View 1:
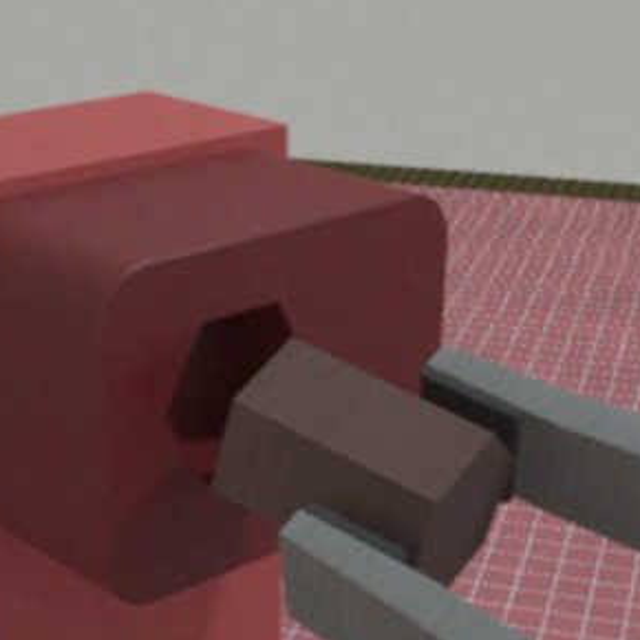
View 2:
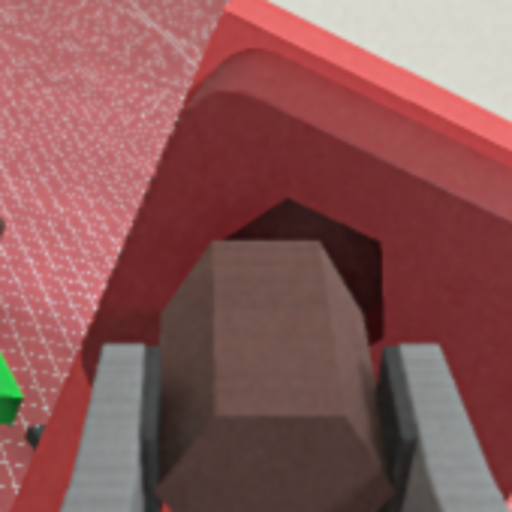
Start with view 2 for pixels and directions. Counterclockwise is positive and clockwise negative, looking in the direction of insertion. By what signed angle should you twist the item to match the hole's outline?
-23°
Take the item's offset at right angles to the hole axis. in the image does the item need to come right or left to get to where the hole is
right
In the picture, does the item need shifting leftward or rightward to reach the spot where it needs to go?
It needs shifting rightward.
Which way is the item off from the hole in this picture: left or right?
left
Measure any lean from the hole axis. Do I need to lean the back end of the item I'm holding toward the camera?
Yes.
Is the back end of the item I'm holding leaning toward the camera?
No.
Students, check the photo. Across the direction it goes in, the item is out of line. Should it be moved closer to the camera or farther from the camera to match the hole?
Farther
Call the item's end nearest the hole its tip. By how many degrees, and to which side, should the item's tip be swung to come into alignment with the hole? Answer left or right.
9 degrees, right
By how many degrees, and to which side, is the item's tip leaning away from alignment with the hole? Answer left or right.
9 degrees, left
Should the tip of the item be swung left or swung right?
It should be swung right.
